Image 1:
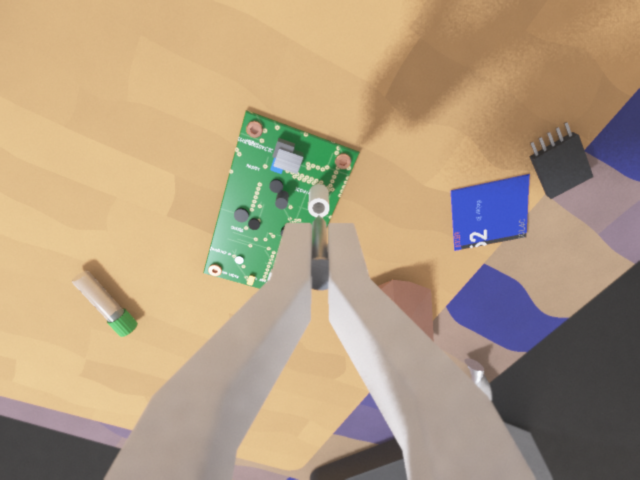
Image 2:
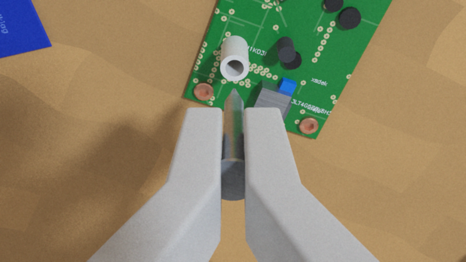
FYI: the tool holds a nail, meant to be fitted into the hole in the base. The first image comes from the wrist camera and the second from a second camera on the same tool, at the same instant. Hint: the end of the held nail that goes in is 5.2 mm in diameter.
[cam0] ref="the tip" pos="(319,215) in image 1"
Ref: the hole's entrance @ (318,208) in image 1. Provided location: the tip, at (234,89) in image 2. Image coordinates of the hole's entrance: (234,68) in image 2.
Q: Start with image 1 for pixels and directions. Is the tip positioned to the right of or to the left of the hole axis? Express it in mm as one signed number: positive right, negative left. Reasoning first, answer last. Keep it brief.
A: Tip at (319,215), hole at (318,208)
Gap along the axis ≈ 9.9 mm
Pushed straight in, it lands at (319,204)
Its miss has a component of 0.2 px right
Scale that way ≈ 2.43 px/mm
Offset = 0.2 / 2.43 = 0.1 mm
Answer: 0.1
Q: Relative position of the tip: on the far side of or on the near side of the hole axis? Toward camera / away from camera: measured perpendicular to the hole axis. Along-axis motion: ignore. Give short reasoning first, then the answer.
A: Image 1: tip at (319,215), hole at (318,208)
Image 2: tip at (234,89), hole at (234,68)
Let g be the gap along the axis, d the offset away from image 1's camera, and s the offset to the right in image 1
s ≈ 0.1 mm
In image 1 it looks 2.9 mm out along the axis: 0.45 g + 0.89 d = 2.9
In image 2 it looks 5.9 mm out along the axis: 0.44 g - 0.9 d = 5.9
Solving: g = 9.9 mm, d = -1.7 mm
Answer: near side
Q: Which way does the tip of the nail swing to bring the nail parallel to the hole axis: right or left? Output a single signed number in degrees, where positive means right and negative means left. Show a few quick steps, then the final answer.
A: Tip at (319,215)
30 mm back along its center line: (319,256)
If it were straight, that would be at (319,259)
The difference has a component of 0.9 px right
At about 3.12 px/mm, that's 0.9 / 3.12 = 0.3 mm
Its back end leans asin(0.3 / 30) = 1° that way, so its tip points left
Answer: 1
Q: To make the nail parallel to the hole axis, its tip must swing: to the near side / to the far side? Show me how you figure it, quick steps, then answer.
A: If it were straight, the nail would be seen about 28° from end-on
It's seen about 26° from end-on
Its back end leans 28 - 26 = 2° to the near side, so its tip points to the far side
Answer: near side
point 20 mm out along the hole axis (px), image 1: (318,232)
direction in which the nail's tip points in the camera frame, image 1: [-0.01, -0.50, 0.87]
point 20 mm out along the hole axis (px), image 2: (234,101)
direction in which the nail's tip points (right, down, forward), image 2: [0.01, -0.57, 0.82]
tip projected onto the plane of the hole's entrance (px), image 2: (234,73)
